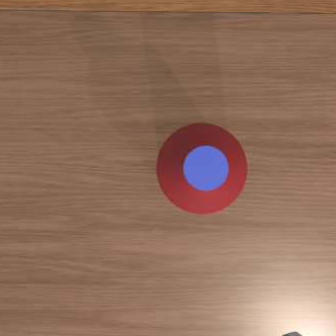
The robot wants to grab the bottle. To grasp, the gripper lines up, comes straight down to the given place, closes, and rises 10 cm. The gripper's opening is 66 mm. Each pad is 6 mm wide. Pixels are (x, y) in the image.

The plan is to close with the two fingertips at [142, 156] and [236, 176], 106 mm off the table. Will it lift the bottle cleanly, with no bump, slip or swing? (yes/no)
yes
